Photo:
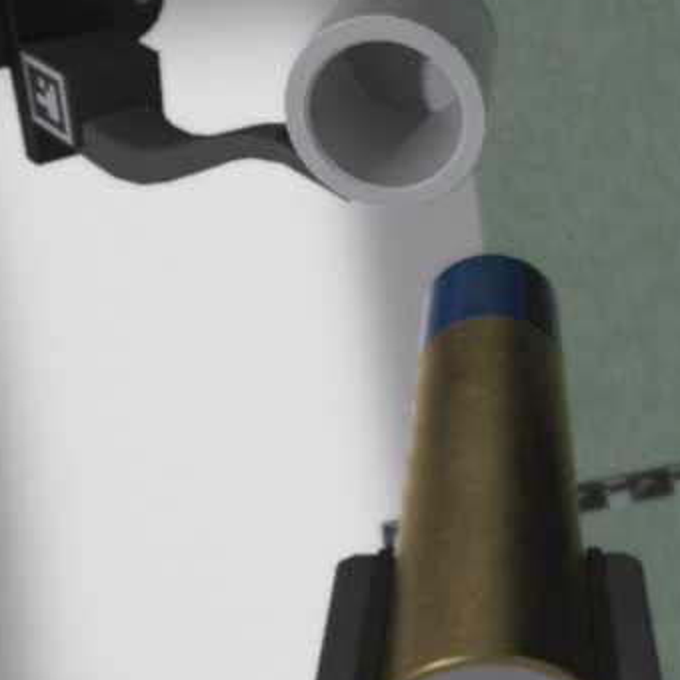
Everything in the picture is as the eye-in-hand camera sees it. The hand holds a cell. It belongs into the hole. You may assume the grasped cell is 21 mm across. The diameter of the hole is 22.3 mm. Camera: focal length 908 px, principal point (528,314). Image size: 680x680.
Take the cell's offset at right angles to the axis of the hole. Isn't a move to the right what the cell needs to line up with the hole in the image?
No

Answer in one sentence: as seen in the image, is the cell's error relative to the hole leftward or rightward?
Its error is rightward.

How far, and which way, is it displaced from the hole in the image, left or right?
21 mm right

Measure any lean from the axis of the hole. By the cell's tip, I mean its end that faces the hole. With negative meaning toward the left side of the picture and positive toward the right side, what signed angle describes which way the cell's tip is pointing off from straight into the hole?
-2°

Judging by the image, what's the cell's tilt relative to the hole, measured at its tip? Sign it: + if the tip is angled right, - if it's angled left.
-2°

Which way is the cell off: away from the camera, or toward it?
away

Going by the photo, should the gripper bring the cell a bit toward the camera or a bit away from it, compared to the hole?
A bit toward the camera, 25 mm.
